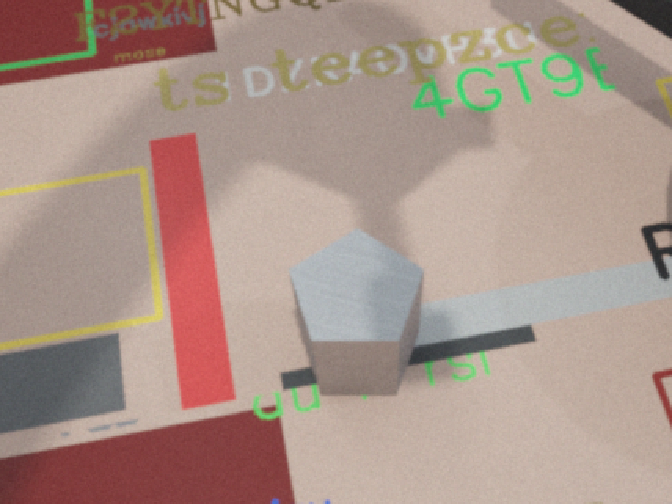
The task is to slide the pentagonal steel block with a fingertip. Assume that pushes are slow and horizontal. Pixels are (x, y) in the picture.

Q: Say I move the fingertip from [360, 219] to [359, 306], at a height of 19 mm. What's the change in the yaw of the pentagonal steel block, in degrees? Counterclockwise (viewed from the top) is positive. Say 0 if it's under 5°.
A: 0

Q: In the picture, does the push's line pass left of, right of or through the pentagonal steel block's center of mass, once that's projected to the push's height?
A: Through it

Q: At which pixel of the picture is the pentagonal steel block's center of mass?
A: [358, 320]
